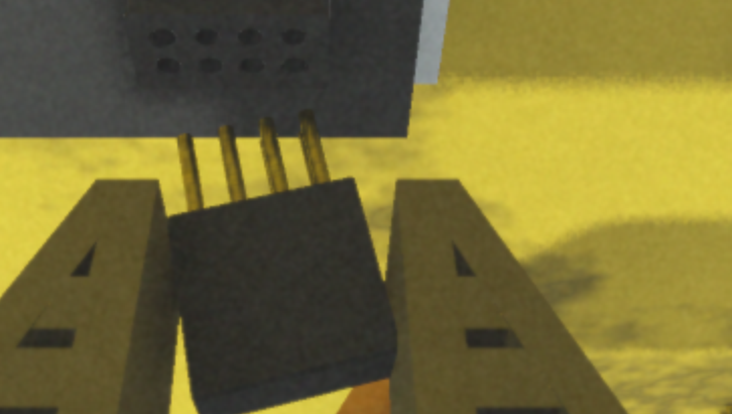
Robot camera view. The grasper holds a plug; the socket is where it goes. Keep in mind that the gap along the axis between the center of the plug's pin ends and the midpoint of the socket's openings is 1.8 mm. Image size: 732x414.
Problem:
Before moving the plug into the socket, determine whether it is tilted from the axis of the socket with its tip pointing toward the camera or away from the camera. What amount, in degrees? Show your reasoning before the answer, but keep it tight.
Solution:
If it were straight, the plug would be seen about 54° from end-on
It's seen about 62° from end-on
Its tail end leans 62 - 54 = 8° away from the camera, so its tip points toward the camera
=> 8° toward

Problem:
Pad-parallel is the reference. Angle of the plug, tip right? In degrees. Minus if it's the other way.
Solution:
-13

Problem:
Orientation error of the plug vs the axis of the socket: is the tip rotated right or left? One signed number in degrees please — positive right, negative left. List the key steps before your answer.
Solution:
Tip at [246, 134]
20 mm back along its center line: [295, 374]
If it were straight, that would be at [229, 367]
The difference has a component of 68.0 px right
At about 13.86 px/mm, that's 68.0 / 13.86 = 4.9 mm
Its tail end leans asin(4.9 / 20) = 14° that way, so its tip points left
=> -14

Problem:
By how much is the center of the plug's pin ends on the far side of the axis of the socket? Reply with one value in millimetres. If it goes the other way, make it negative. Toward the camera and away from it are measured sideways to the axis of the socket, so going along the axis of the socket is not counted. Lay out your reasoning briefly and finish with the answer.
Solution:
Tip at [246, 134], socket at [229, 53]
Gap along the axis ≈ 1.8 mm
Pushed straight in, it lands at [247, 118]
Its miss has a component of 63.1 px away from the camera
Scale that way ≈ 7.45 px/mm
Offset = 63.1 / 7.45 = 8.5 mm
=> 8.5

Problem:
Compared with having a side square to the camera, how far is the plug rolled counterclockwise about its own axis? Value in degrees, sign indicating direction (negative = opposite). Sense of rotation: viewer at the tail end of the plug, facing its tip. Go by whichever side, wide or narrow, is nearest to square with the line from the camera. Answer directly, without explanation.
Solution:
-3
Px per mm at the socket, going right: 12.3
